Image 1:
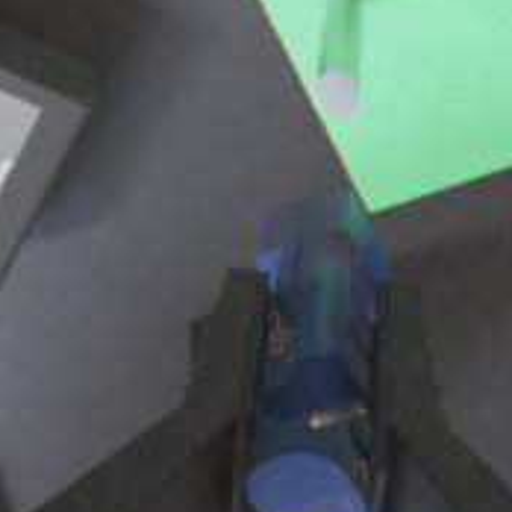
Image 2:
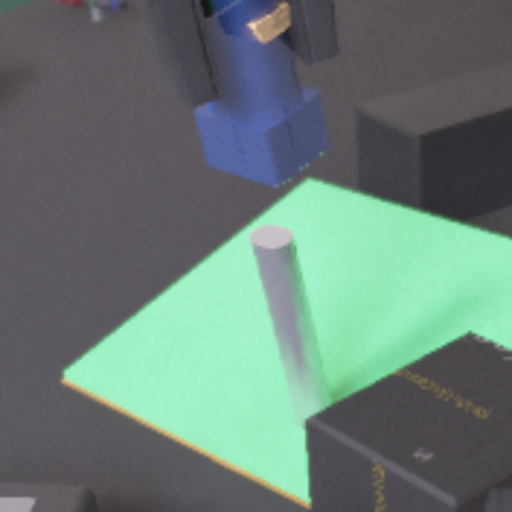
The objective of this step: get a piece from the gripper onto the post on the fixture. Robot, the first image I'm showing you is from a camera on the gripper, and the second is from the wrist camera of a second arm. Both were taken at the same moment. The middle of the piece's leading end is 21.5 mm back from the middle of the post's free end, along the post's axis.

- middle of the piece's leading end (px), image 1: [326, 240]
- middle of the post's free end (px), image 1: [337, 95]
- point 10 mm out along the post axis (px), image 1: [334, 129]
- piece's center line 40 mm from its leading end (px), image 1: [309, 476]
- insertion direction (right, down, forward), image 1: [0.04, -0.51, 0.86]
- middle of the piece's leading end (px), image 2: [269, 156]
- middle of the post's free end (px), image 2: [271, 236]
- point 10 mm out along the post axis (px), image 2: [259, 187]
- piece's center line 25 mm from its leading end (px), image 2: [235, 10]
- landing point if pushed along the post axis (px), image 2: [294, 267]
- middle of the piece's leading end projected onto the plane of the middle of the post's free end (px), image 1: [332, 157]
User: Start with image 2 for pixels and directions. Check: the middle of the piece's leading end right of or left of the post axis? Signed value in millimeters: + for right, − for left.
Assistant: 2.6
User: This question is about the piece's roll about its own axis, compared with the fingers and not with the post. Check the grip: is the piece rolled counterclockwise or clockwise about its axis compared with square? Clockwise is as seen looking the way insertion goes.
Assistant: counterclockwise
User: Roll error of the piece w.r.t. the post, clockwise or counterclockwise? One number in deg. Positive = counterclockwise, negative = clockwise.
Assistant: 0
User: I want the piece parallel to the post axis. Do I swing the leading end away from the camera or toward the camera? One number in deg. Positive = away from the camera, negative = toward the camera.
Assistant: 0
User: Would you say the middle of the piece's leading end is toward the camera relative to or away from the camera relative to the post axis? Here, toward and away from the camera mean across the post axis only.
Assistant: toward
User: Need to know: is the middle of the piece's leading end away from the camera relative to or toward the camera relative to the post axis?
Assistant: toward
